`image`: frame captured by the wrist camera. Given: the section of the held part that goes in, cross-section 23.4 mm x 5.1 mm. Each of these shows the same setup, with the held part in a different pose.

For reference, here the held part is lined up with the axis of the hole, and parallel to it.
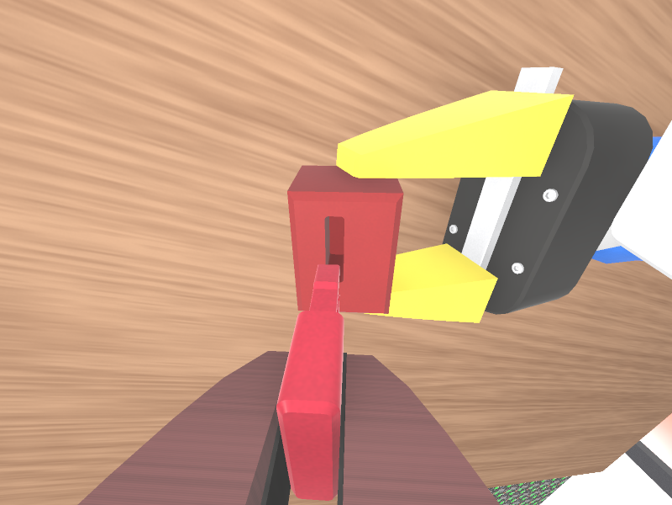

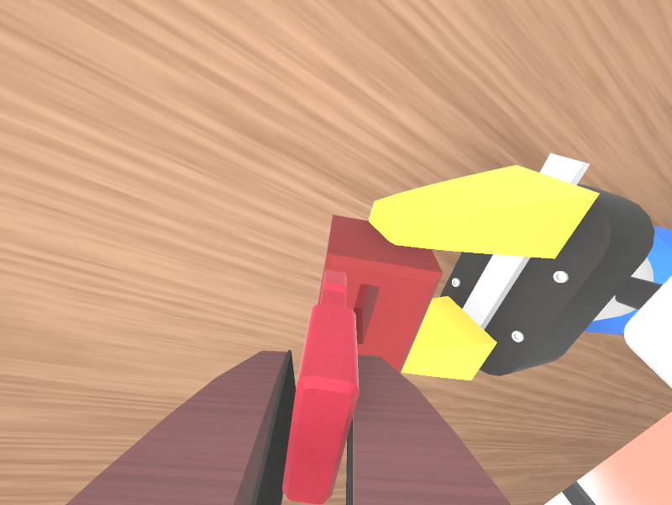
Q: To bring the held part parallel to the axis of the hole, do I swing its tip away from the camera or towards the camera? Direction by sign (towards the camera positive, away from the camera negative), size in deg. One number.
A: 6
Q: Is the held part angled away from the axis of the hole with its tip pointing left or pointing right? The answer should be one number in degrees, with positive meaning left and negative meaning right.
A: 1
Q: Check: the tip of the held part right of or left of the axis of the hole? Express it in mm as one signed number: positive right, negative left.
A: -9.0
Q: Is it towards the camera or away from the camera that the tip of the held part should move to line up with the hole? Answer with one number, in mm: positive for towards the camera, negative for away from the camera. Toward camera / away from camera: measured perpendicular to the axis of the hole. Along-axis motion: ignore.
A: -13.0
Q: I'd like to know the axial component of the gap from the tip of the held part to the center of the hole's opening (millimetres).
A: 11.6 mm

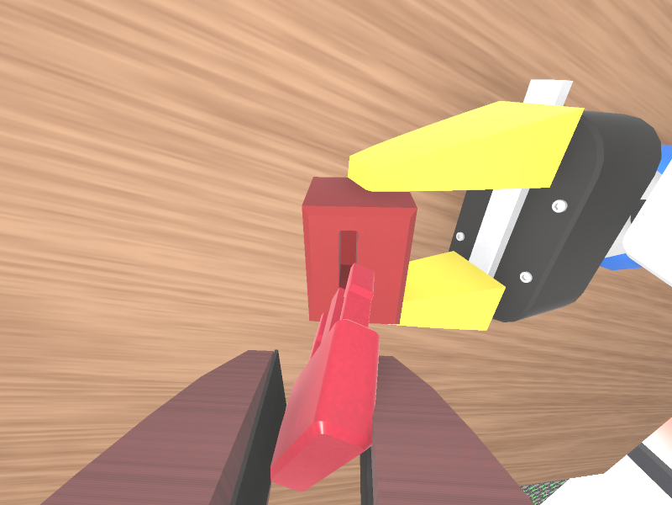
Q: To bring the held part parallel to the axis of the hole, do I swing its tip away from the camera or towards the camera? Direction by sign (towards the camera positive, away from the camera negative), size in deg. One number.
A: -5
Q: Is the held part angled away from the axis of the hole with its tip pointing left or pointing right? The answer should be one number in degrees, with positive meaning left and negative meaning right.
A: -7
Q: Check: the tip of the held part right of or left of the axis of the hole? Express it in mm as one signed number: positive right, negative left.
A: -0.2
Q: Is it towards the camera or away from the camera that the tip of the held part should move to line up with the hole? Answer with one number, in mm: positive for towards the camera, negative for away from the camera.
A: -5.7
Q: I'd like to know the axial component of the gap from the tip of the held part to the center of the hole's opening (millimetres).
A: 22.4 mm

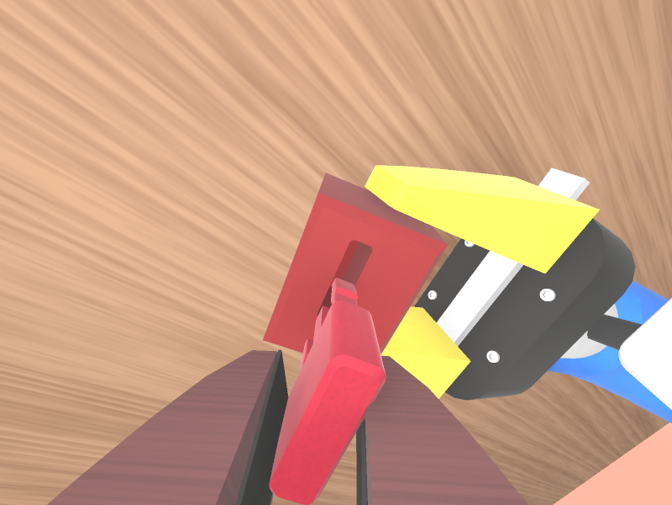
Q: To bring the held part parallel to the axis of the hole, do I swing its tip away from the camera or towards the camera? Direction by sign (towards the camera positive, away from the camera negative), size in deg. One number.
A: 7
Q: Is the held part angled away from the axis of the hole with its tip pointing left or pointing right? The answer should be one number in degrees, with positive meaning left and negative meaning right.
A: 1
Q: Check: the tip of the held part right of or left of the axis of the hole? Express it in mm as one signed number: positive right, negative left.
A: -3.4
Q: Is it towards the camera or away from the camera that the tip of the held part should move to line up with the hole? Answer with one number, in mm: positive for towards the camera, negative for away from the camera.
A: 8.4
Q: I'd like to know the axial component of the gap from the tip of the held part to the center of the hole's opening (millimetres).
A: 2.0 mm

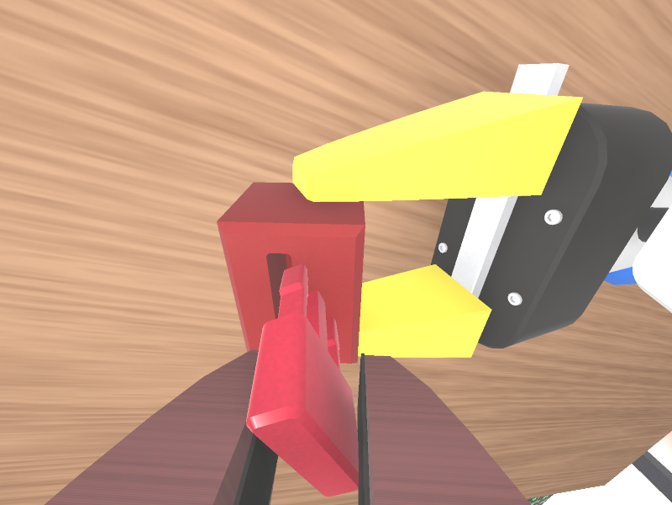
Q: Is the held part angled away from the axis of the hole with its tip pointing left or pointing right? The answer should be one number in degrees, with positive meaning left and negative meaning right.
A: 7
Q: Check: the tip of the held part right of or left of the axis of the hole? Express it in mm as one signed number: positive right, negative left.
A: 7.1
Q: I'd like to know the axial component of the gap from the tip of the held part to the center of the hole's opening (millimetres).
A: 1.1 mm

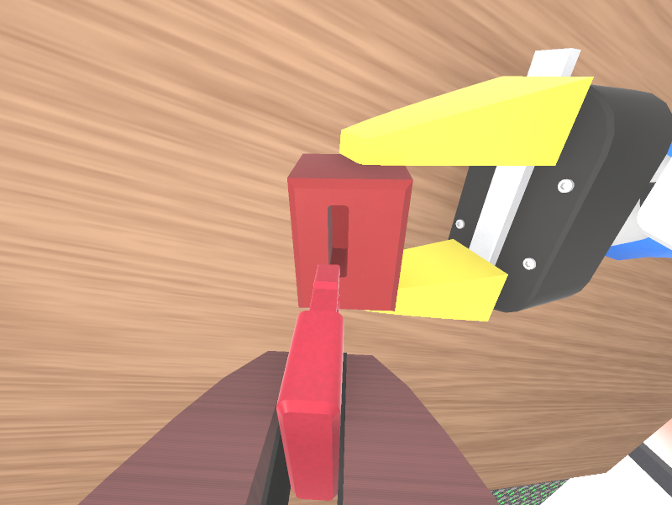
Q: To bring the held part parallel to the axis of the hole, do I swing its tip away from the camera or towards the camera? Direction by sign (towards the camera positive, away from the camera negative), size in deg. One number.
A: 0
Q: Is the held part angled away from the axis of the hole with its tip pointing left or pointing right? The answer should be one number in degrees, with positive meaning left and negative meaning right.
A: 0
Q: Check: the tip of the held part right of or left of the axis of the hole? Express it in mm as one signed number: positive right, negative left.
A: -0.8
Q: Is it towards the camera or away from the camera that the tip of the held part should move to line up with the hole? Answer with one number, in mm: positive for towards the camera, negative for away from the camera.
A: 5.3
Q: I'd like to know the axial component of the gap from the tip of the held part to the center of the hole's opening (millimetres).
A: 19.0 mm

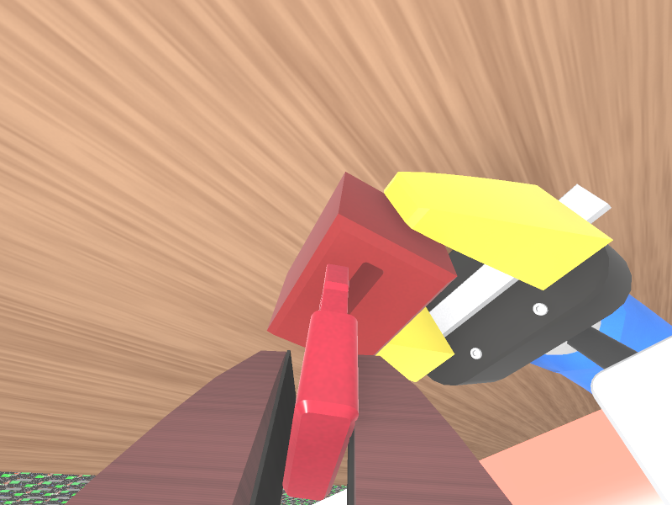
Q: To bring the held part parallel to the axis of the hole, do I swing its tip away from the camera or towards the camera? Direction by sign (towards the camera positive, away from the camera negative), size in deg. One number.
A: 3
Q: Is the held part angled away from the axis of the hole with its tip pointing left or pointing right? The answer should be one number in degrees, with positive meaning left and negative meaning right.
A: 2
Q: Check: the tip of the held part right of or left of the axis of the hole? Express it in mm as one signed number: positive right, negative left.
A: -4.8
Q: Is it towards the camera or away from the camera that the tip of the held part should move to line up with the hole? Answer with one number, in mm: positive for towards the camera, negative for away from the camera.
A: -1.8
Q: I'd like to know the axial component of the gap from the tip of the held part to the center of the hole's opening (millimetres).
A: 3.5 mm
